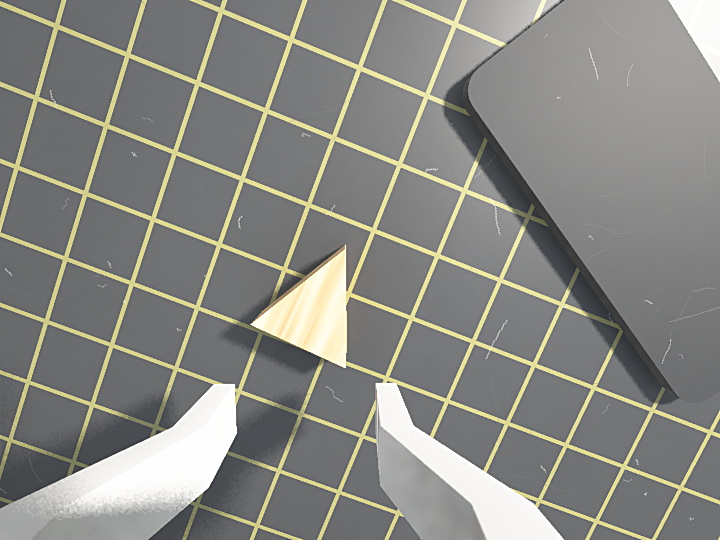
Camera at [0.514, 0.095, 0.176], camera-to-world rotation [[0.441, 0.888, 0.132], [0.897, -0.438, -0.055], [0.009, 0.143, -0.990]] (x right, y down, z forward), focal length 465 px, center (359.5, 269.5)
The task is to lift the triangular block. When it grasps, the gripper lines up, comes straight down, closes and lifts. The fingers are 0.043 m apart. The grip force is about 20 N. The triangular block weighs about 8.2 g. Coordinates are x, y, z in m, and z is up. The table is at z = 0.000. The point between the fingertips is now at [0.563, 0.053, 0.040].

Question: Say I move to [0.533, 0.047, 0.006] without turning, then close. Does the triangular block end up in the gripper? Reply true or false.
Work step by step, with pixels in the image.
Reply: Open fingertips: [207, 307] and [322, 307]
Their height above the table: 0.006 m
Way in: a finger hits the triangular block at [337, 292].
Answer: false
